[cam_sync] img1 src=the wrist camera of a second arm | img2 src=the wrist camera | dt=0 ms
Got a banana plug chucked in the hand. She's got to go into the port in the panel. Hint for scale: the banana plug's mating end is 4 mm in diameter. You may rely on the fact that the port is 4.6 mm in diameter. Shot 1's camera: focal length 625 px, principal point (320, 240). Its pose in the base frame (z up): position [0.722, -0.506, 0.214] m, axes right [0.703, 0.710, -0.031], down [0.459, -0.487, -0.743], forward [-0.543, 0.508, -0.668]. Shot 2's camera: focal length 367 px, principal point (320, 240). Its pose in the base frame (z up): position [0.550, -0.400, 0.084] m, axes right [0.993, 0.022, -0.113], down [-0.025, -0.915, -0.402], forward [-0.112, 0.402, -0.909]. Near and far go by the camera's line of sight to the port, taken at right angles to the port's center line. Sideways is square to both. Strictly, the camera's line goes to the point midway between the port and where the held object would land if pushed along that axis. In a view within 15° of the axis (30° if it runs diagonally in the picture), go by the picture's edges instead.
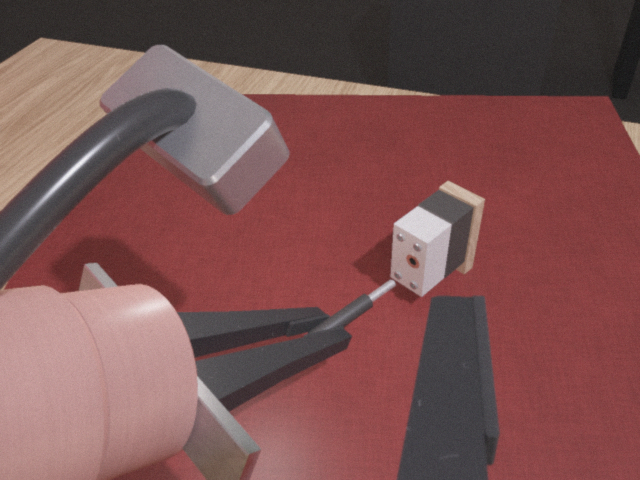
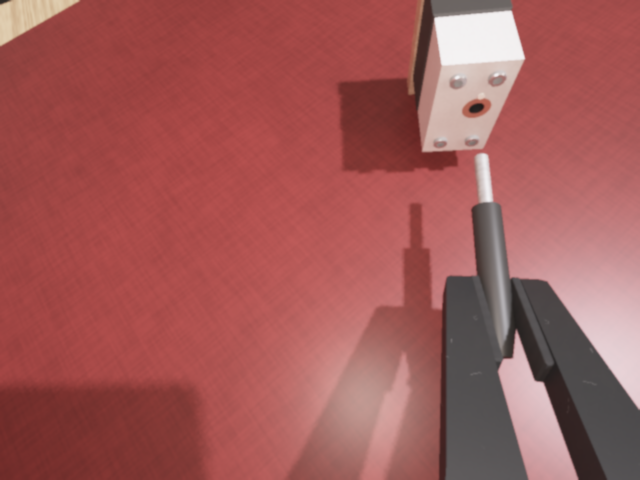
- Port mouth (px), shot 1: (412, 261)
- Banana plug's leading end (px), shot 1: (393, 282)
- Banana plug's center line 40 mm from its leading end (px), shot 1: (333, 324)
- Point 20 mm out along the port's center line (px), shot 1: (387, 281)
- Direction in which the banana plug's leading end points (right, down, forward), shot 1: [0.75, -0.46, 0.47]
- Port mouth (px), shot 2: (476, 108)
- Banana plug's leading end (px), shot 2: (480, 156)
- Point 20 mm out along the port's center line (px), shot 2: (486, 161)
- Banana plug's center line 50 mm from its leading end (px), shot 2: (497, 321)
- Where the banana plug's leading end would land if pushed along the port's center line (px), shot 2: (473, 117)
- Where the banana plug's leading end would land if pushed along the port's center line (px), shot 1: (412, 267)

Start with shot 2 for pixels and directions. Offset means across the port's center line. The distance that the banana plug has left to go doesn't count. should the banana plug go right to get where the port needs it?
yes

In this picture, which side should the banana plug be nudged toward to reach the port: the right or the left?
It should be nudged toward the right.

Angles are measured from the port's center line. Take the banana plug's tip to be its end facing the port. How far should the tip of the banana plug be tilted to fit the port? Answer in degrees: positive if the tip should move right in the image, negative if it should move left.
-3.5°

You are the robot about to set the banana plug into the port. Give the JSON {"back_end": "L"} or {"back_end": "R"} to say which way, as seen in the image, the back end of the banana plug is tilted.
{"back_end": "L"}

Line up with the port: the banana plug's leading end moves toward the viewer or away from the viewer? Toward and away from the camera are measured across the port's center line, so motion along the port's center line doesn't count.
Toward

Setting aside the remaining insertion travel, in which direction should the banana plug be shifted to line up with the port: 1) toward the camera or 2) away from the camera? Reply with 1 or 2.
1

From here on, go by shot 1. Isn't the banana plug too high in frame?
No

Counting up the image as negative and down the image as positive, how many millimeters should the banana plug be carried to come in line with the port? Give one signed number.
-2.2 mm
